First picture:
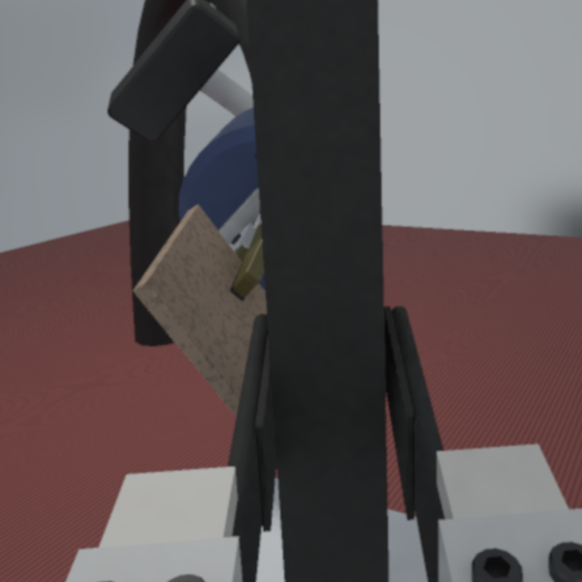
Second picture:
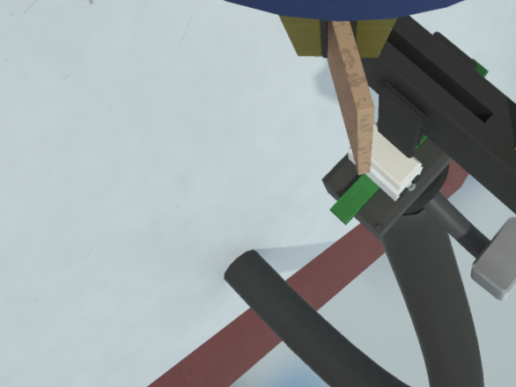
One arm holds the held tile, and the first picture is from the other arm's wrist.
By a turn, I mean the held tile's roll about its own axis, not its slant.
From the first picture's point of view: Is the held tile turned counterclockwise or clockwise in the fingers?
clockwise

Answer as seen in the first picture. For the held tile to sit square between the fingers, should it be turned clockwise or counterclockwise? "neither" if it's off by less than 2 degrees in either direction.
counterclockwise

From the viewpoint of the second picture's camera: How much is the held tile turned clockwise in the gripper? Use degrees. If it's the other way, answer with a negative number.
-14
